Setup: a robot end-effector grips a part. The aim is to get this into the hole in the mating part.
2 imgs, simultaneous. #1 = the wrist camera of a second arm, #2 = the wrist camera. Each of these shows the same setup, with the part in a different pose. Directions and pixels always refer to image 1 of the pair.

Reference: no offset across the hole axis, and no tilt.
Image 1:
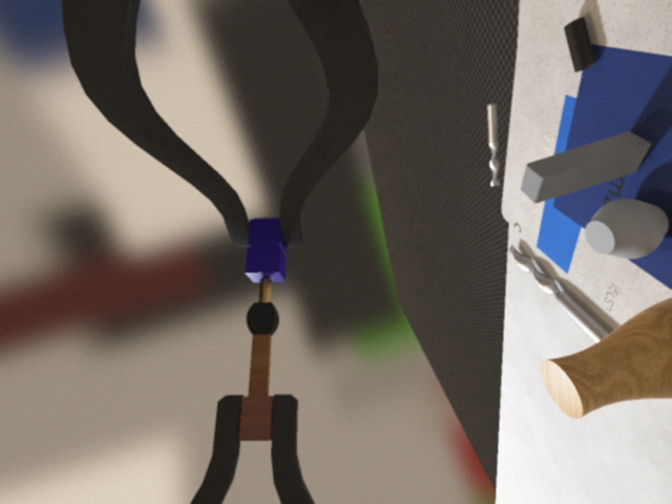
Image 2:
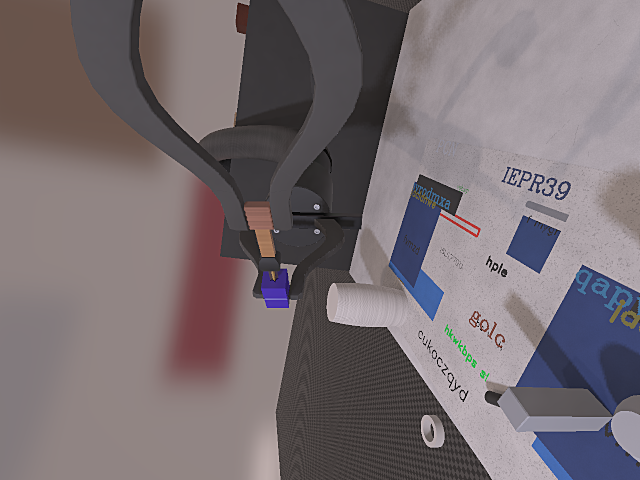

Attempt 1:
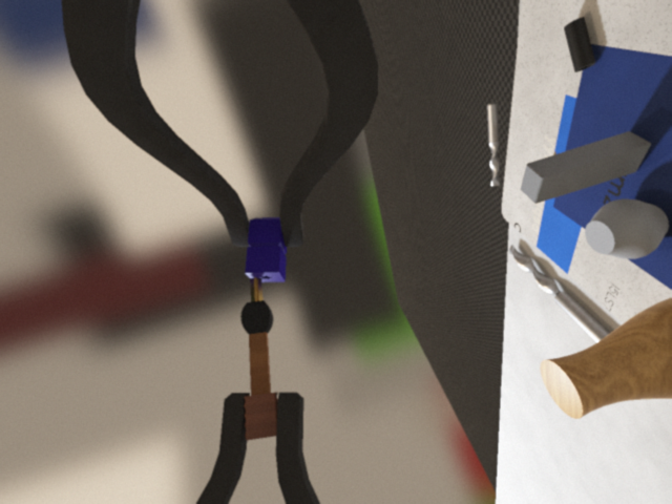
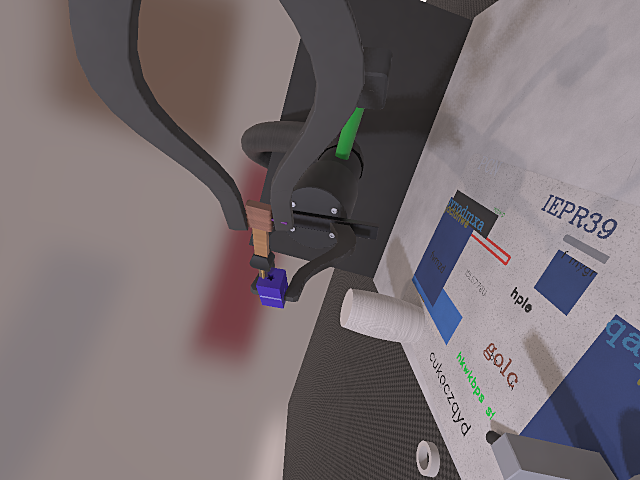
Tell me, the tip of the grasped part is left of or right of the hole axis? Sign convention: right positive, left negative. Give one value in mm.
-3.9
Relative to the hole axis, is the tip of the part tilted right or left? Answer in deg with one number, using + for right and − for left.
-7
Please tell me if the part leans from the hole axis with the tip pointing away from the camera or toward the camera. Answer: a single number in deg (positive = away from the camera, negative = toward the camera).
2
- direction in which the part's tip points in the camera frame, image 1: [-0.13, -0.92, 0.36]

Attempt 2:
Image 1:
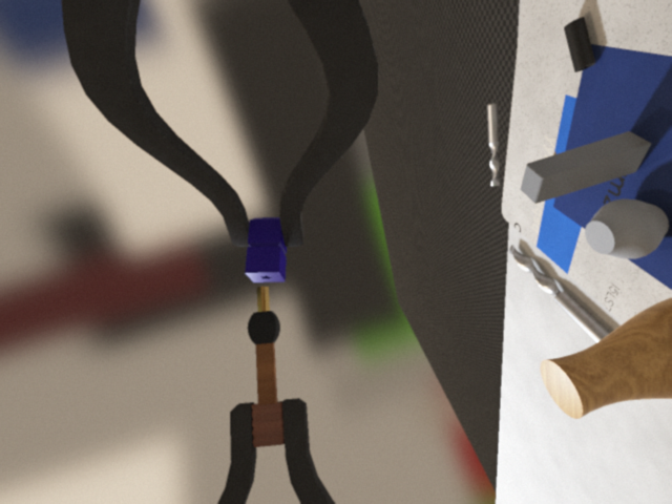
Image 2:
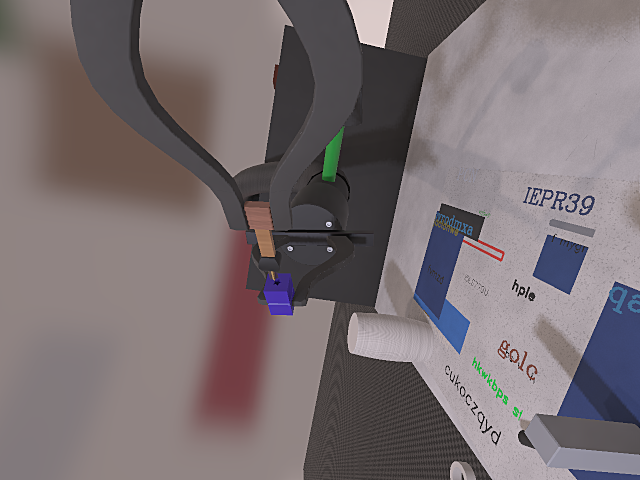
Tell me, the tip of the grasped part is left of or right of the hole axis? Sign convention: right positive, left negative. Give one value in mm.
-1.1
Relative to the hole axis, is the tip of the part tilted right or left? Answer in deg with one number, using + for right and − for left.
-6
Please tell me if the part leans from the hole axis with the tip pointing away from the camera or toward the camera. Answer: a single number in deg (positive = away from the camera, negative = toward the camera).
-6
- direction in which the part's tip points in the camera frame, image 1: [-0.10, -0.97, 0.24]
